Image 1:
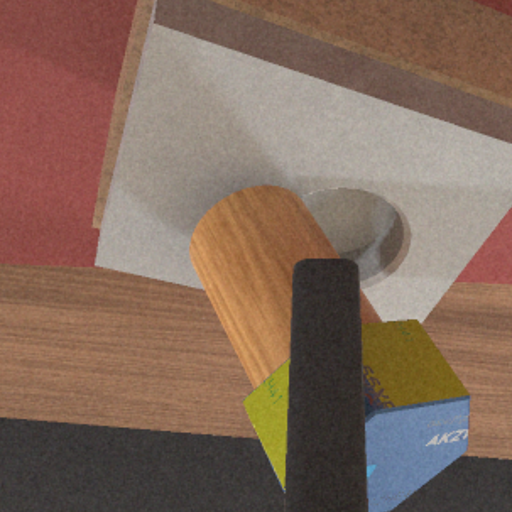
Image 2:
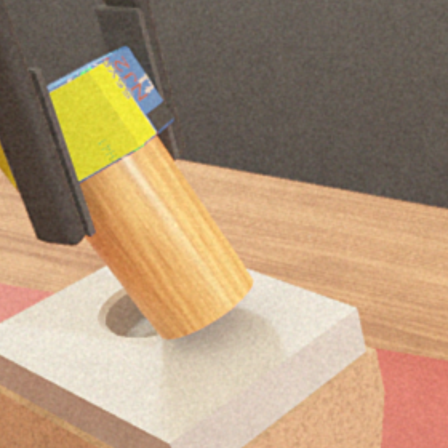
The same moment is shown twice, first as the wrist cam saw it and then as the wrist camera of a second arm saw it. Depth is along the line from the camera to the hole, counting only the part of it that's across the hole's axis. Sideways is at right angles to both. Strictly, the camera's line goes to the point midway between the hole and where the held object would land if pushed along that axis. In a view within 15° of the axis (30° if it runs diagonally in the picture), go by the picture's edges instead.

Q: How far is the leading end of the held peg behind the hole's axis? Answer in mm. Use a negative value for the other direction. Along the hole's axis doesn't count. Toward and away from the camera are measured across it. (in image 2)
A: -18.5
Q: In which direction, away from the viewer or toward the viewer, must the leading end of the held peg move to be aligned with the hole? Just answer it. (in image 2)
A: away
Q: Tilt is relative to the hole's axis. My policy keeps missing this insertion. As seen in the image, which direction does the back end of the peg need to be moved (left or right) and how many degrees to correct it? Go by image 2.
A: Right, 16.3 degrees
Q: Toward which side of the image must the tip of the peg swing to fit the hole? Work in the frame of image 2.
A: Left
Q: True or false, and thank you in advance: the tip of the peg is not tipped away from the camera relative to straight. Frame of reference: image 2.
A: True
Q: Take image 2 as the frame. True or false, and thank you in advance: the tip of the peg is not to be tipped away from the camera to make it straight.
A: False
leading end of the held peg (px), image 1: (250, 238)
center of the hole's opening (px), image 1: (338, 244)
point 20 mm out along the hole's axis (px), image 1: (345, 309)
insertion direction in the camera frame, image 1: [-0.07, -0.80, 0.60]
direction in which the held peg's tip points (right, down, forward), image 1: [-0.42, -0.73, 0.54]
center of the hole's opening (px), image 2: (161, 302)
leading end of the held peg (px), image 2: (207, 307)
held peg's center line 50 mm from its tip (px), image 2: (85, 137)
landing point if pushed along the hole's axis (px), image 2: (212, 323)
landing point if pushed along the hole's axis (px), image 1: (250, 222)
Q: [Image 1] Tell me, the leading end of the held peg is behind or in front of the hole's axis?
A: in front
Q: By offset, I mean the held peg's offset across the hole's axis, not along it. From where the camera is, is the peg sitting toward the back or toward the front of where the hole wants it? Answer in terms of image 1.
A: front
